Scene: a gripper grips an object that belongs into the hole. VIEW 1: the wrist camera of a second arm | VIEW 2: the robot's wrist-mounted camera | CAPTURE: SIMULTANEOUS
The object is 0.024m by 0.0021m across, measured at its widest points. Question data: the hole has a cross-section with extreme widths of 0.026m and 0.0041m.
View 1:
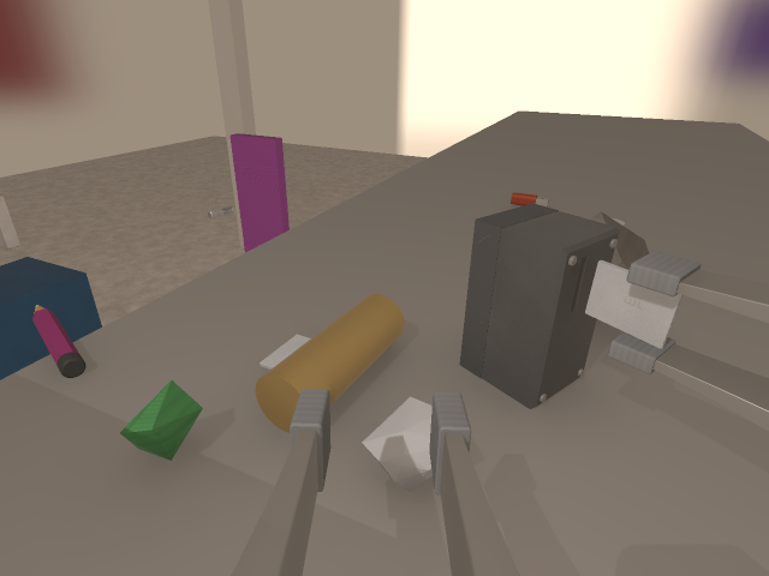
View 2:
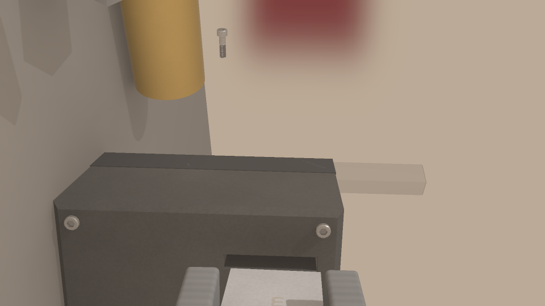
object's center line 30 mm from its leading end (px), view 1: [667, 318]

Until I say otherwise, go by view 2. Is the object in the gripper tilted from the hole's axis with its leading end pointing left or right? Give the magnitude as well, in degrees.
right, 1°
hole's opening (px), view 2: [270, 262]

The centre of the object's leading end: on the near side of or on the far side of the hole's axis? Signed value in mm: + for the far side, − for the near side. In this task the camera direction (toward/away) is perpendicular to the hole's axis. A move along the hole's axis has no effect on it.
-0.2

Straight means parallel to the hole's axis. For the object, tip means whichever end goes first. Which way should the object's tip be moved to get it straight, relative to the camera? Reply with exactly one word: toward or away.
toward

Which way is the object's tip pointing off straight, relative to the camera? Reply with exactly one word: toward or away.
away
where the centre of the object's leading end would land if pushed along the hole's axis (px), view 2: [276, 262]
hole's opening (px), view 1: [578, 285]
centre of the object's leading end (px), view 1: [592, 287]
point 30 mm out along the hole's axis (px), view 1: [651, 313]
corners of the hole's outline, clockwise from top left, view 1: [582, 258], [588, 255], [575, 310], [570, 313]
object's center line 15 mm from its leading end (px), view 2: [272, 302]
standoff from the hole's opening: 5.8 mm
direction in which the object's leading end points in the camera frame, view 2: [0.05, -0.26, 0.96]
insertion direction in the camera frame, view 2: [0.03, -0.30, 0.95]

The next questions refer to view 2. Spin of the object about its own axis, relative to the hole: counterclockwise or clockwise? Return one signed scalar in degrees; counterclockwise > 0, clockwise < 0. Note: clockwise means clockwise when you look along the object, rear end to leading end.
0
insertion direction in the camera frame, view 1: [-0.62, -0.36, 0.70]
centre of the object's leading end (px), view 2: [275, 273]
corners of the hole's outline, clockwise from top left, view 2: [223, 254], [317, 257], [316, 270], [223, 267]
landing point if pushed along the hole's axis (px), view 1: [579, 282]
